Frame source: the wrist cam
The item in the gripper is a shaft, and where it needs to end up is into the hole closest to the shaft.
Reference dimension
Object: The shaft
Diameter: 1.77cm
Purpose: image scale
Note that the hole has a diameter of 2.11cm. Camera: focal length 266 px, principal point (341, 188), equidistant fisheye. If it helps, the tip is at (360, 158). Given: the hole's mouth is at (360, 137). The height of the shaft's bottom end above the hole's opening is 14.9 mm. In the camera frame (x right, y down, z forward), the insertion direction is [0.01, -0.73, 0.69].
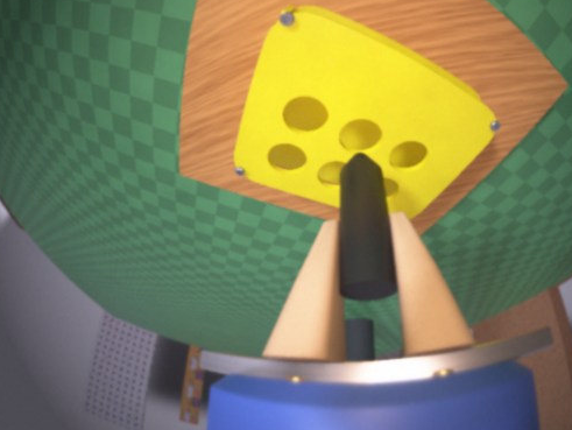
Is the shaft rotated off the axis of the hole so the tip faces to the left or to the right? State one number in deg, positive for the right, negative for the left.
0

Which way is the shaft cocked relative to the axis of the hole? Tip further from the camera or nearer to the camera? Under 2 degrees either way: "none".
none

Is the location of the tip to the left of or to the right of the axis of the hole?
Left

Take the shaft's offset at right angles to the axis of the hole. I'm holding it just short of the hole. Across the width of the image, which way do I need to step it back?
To the right.
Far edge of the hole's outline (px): (362, 154)
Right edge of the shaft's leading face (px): (367, 157)
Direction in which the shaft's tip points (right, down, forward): [0.00, -0.73, 0.68]
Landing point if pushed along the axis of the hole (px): (358, 138)
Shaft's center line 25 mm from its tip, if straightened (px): (363, 201)
